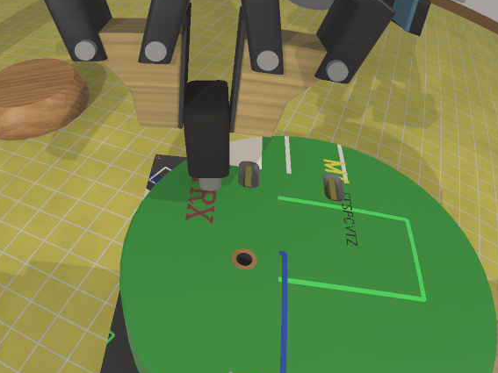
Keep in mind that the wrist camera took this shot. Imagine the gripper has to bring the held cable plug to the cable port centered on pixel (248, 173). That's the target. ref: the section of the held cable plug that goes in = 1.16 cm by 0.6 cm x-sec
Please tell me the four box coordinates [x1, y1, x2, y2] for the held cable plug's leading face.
[199, 163, 222, 191]
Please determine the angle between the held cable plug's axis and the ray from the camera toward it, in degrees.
48.0°
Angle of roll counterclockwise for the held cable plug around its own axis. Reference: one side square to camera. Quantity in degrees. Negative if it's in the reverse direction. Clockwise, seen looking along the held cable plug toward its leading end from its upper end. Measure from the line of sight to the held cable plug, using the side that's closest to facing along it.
-4.4
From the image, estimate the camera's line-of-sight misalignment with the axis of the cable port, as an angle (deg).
48.6°
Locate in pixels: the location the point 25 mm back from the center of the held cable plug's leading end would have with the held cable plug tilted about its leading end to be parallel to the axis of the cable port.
(218, 101)
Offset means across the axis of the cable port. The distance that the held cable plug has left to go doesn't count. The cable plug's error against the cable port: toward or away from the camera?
Toward
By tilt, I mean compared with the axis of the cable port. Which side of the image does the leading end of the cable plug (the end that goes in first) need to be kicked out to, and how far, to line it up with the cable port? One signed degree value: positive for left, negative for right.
6.6°
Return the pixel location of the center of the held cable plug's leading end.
(210, 176)
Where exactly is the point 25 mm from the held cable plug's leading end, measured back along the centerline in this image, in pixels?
(206, 100)
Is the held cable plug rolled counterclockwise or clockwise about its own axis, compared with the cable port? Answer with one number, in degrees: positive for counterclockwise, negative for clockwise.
+2.6
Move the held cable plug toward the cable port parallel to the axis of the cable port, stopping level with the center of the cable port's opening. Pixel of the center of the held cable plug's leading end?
(210, 185)
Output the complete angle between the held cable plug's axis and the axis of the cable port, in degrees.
6.6°
